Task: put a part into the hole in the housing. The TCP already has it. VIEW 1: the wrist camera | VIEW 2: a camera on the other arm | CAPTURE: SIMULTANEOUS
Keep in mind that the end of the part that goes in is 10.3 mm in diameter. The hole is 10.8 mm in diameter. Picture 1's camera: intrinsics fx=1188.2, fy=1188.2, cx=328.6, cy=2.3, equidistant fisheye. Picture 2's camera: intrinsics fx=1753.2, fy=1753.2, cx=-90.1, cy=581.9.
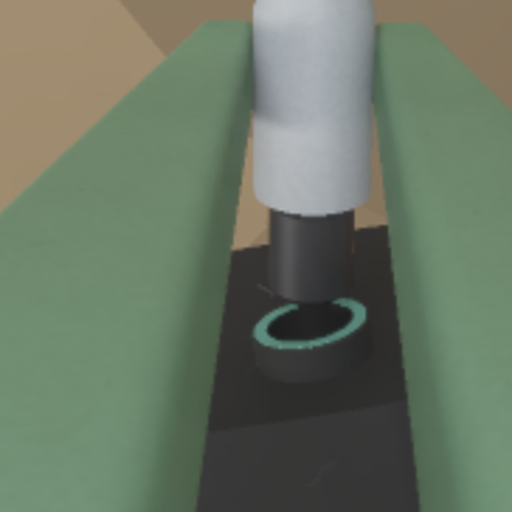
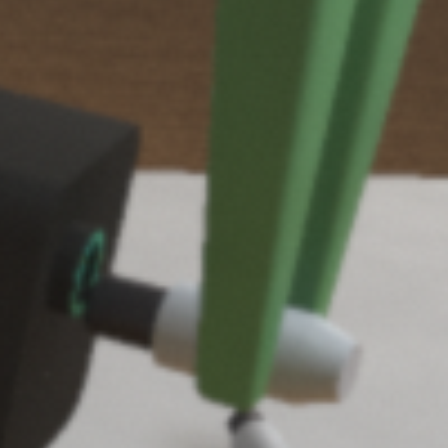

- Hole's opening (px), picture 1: (310, 322)
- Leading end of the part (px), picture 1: (310, 293)
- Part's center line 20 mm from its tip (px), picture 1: (312, 143)
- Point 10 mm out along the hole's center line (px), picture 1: (294, 247)
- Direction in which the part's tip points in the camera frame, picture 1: [-0.02, 0.97, 0.25]
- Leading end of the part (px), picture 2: (93, 302)
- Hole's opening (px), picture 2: (87, 273)
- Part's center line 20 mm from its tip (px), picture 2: (207, 333)
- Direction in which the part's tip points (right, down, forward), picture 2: [-0.84, -0.31, 0.44]
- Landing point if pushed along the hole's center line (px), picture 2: (81, 298)
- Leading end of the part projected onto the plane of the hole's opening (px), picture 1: (313, 307)
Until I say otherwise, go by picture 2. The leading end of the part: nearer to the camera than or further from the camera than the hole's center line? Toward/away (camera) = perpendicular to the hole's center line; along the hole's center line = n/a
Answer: Further
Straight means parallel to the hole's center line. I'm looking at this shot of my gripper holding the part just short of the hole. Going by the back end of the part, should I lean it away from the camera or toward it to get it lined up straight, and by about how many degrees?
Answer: Away from the camera, 13°
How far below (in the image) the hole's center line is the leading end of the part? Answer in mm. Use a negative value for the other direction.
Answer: 4.1
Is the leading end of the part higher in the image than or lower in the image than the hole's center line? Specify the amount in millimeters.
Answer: 4.1 mm lower
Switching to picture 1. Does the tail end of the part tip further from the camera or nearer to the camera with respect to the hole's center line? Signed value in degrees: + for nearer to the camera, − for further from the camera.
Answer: 6
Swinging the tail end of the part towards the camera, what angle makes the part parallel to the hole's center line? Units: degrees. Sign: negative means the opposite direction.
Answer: -6
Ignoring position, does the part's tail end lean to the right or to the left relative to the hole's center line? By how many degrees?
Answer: 11 degrees right
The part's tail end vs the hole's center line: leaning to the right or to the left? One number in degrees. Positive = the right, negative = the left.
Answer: 11
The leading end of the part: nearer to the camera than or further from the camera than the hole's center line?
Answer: Further
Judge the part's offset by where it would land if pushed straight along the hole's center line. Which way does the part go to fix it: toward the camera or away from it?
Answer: Toward the camera, 4.2 mm.
